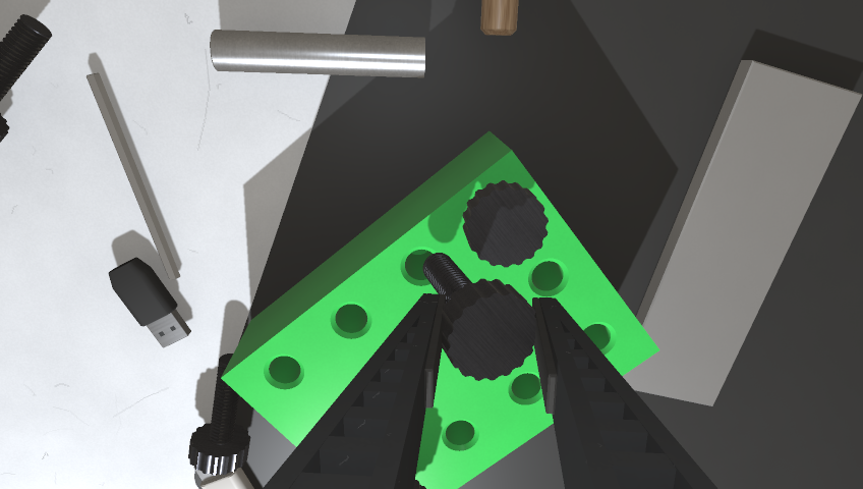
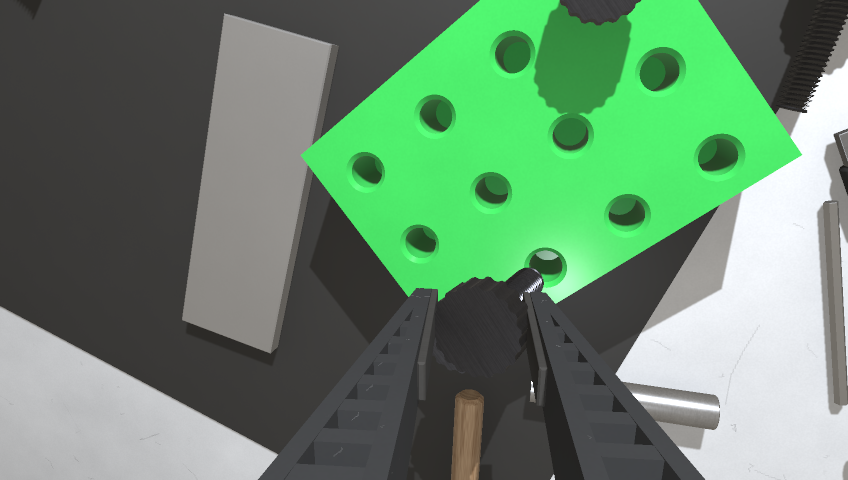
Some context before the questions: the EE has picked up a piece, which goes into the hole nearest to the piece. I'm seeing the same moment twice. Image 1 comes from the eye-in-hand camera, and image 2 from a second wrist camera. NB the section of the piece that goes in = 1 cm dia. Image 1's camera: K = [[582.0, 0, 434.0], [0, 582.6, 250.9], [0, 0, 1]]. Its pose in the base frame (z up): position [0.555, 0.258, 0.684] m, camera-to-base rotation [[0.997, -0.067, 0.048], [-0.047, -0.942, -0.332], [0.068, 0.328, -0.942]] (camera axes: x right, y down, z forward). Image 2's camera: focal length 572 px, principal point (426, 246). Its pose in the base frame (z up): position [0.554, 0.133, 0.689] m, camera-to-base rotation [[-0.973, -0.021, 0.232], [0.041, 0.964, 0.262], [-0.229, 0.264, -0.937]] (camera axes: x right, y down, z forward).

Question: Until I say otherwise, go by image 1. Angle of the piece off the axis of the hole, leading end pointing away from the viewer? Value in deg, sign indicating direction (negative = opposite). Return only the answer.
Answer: -4

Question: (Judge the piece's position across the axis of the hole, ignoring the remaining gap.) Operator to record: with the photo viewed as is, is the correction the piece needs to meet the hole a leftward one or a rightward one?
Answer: Leftward

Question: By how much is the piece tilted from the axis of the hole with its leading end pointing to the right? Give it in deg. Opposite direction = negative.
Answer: -13

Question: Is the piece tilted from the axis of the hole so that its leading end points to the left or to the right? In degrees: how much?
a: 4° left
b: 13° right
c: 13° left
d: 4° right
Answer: c

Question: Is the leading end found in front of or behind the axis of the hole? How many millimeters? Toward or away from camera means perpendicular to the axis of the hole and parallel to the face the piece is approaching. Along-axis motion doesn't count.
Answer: in front, 2 mm

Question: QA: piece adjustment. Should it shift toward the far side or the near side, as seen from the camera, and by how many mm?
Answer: Far side, 2 mm

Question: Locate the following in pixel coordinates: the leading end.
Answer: (437, 266)

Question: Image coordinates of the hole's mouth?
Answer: (421, 266)

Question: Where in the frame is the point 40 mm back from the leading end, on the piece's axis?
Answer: (483, 324)

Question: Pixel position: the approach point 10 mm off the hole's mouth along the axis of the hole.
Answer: (423, 277)

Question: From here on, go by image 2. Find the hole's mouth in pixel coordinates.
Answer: (545, 267)

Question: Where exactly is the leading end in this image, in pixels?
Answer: (529, 281)

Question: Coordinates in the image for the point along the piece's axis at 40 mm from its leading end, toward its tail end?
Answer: (485, 323)

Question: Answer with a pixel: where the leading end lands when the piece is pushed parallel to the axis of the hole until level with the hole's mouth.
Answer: (530, 274)

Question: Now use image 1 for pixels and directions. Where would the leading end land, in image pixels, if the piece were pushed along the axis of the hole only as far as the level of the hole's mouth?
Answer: (435, 258)

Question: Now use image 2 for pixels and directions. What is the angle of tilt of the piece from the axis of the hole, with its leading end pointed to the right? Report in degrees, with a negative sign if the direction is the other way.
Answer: +13

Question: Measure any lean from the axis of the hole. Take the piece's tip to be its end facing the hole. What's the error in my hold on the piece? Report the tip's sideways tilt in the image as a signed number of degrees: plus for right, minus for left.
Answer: 13°
